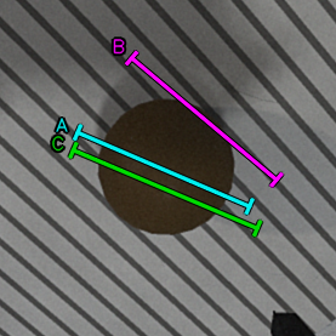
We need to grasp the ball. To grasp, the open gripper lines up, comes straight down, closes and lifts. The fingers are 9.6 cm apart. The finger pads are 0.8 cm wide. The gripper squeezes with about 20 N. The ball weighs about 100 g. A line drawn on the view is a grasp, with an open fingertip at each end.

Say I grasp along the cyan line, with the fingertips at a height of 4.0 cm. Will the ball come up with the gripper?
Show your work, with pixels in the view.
Open fingertips: (77, 132) and (249, 206)
Way in: clear.
The fingers overlap it by 3.0 cm from their tips.
Width at the pads: 6.7 cm
Once gripped, the pads press on it about 10° from head-on.
Weight: about 100 g
Center of mass: (165, 167), 0.1 cm horizontally from the middle of where it's gripped
The pads can hold that.
Answer: Yes.
